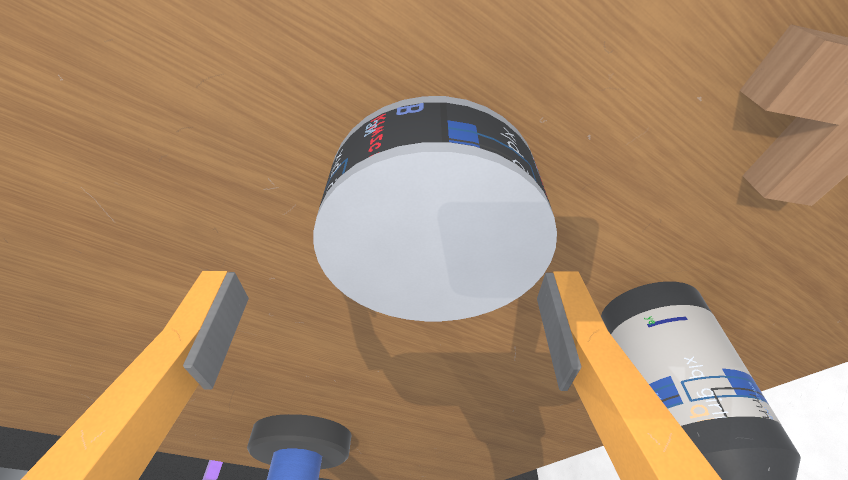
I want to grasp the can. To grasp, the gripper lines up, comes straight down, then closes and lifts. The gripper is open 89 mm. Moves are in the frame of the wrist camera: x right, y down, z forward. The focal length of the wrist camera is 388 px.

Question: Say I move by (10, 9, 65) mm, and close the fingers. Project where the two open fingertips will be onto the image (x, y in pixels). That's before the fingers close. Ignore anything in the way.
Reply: (329, 288) and (520, 288)

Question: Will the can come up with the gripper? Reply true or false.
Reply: false
